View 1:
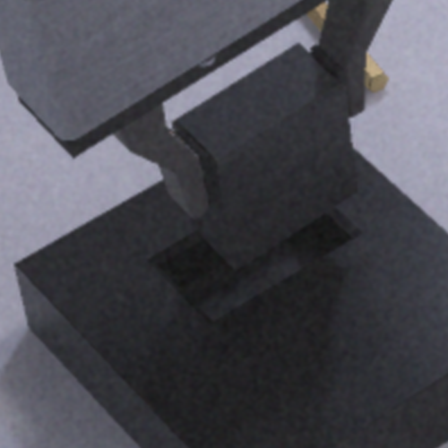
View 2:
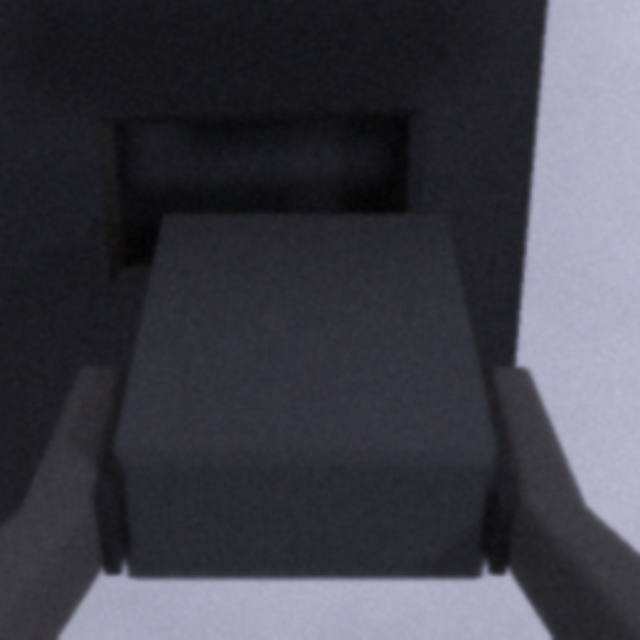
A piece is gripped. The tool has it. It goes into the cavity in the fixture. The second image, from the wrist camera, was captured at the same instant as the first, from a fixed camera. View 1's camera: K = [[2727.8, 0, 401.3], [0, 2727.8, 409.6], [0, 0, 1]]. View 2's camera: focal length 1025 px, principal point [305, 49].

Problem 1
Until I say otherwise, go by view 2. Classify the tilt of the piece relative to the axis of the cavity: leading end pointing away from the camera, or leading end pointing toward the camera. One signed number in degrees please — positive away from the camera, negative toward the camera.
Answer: -4
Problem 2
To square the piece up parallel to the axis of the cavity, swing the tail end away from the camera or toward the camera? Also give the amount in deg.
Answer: toward, 4 deg
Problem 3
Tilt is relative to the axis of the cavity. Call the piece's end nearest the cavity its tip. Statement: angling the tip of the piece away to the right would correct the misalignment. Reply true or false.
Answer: false
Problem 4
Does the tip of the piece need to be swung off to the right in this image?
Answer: No.
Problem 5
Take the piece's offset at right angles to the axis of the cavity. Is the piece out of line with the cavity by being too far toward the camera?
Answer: No
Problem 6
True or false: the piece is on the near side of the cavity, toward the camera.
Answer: False
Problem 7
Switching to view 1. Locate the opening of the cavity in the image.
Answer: [254, 246]
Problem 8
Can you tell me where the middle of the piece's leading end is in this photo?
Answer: [275, 211]
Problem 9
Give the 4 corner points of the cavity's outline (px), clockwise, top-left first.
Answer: [157, 260], [295, 179], [352, 232], [212, 315]
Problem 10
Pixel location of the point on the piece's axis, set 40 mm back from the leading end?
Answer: [258, 103]
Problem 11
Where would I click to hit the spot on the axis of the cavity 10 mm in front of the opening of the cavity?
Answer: [251, 218]
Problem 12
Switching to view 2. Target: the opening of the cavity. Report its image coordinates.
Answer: [264, 199]
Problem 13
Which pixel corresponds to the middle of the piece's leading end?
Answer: [305, 265]
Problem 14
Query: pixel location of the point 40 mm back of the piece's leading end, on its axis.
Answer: [305, 516]
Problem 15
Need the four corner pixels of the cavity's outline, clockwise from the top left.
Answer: [111, 131], [412, 120], [407, 262], [122, 274]
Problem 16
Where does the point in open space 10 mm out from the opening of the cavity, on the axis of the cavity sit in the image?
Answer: [267, 236]
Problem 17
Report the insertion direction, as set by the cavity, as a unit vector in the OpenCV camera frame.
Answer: [-0.07, -0.37, 0.93]
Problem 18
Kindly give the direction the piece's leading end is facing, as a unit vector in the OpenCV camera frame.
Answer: [0.00, -0.43, 0.90]
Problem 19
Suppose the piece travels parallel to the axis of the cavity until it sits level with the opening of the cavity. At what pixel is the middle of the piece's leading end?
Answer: [299, 219]
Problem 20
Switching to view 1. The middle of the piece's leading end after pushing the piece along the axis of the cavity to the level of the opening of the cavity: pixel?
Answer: [279, 244]
